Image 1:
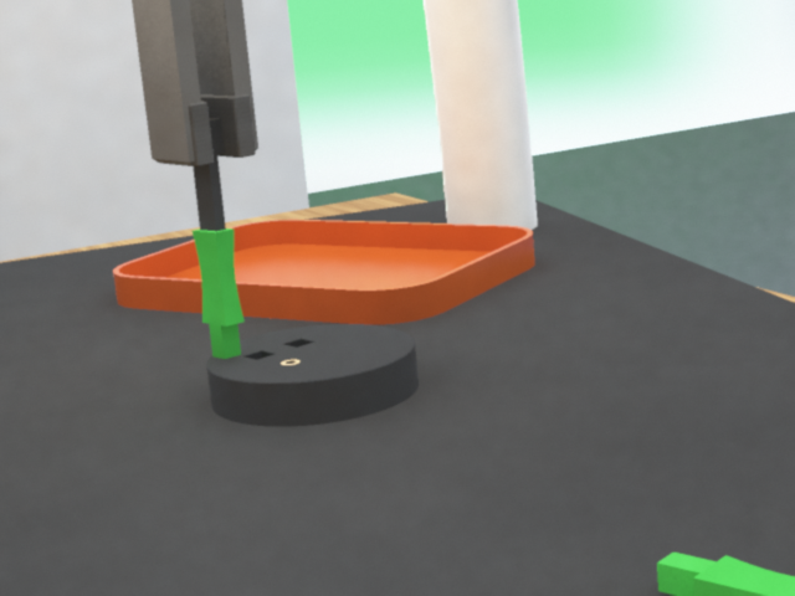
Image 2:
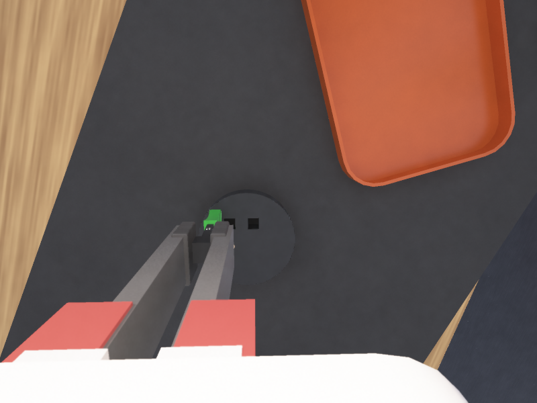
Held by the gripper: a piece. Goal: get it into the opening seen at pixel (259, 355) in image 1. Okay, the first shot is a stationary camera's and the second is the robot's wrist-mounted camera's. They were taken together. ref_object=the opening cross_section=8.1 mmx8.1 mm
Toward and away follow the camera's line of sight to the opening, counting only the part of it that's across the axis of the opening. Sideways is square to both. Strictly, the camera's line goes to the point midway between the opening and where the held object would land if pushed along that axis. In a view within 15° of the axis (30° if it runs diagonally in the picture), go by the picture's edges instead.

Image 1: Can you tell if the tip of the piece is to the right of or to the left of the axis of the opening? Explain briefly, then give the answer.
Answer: Tip at (227, 355), opening at (259, 355)
Gap along the axis ≈ 1.1 mm
Pushed straight in, it lands at (227, 358)
Its miss has a component of 32.2 px to the left
Scale that way ≈ 2.88 px/mm
Offset = 32.2 / 2.88 = 11.2 mm
So: Left
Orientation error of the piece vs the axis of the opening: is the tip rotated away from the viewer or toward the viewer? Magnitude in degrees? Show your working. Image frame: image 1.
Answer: If it were straight, the piece would be seen about 75° from end-on
It's seen about 78° from end-on
Its back end leans 78 - 75 = 3° away from the viewer, so its tip points toward the viewer
So: Toward, 3°
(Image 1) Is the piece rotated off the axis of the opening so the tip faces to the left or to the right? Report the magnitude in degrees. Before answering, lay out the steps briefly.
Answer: Tip at (227, 355)
50 mm back along its center line: (211, 214)
If it were straight, that would be at (209, 215)
The difference has a component of 1.3 px to the right
At about 2.94 px/mm, that's 1.3 / 2.94 = 0.4 mm
Its back end leans asin(0.4 / 50) = 0° that way
So: 0°
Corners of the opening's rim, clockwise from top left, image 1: (243, 356), (261, 350), (275, 353), (257, 359)
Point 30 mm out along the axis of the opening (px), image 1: (249, 271)
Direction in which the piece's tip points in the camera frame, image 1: [0.09, 0.98, 0.18]
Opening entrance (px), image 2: (229, 223)
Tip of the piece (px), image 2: (216, 216)
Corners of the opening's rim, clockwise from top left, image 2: (223, 218), (234, 218), (235, 229), (224, 229)
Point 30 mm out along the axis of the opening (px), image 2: (225, 236)
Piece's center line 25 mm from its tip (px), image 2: (213, 224)
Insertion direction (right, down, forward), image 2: [-0.03, -0.22, 0.98]
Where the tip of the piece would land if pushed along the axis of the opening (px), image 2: (216, 215)
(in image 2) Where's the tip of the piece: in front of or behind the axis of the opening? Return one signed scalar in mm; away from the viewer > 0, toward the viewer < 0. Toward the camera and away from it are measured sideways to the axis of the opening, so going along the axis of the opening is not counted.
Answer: -2.8
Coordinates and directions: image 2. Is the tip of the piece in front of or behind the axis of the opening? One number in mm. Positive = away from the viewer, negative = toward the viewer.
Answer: -2.8
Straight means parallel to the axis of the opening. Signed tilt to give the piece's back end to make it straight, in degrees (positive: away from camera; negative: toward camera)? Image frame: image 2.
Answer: +3°
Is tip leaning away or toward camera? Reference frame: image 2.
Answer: away
